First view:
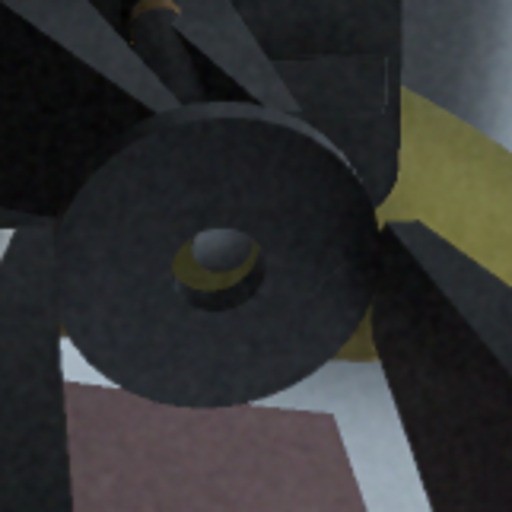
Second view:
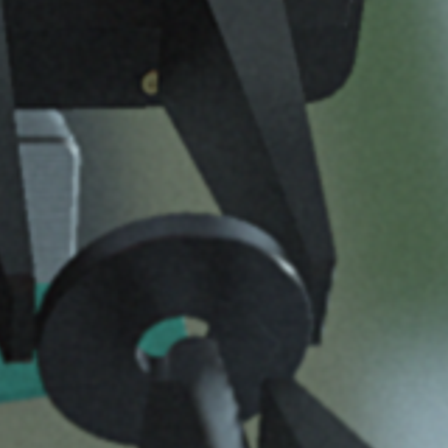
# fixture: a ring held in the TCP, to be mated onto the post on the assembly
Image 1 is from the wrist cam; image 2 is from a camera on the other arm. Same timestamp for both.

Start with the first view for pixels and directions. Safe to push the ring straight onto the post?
Yes. It's lined up and straight, so push it straight on.
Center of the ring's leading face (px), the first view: (212, 250)
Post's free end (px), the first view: (222, 246)
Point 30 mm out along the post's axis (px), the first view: (269, 402)
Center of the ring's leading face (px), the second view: (177, 349)
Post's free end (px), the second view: (191, 355)
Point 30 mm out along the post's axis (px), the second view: (147, 216)
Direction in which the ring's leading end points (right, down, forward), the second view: [0.12, 0.39, -0.91]
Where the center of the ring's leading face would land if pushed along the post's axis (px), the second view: (180, 359)
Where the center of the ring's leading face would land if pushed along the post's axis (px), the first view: (210, 242)
